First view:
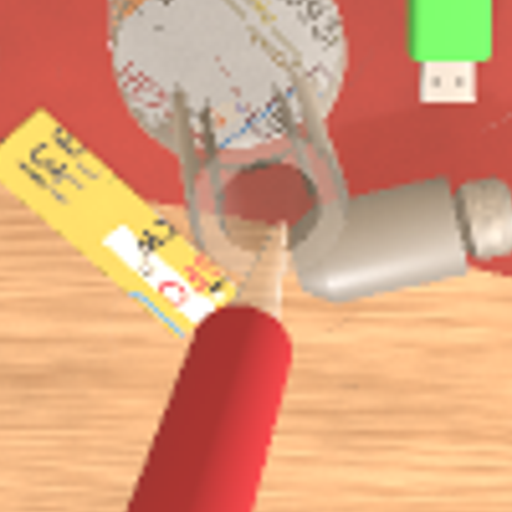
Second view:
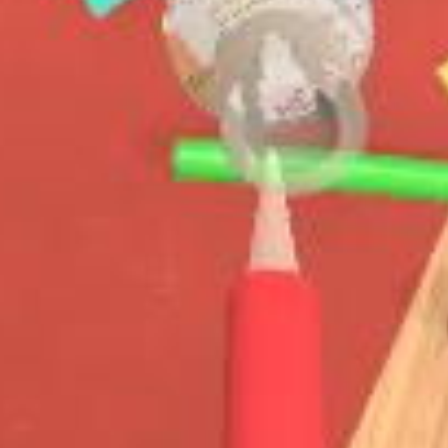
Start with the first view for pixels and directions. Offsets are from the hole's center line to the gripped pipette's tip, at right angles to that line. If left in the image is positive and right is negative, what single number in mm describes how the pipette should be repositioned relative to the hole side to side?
+1 mm
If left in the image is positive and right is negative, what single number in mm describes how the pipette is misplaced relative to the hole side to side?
-1 mm
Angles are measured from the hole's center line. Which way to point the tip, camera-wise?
Toward the camera.
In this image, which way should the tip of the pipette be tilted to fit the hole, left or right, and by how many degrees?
Left, 13 degrees
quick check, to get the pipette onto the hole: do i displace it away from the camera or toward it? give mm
away from the camera, 3 mm
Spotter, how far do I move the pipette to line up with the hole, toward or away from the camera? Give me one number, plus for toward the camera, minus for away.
-3 mm
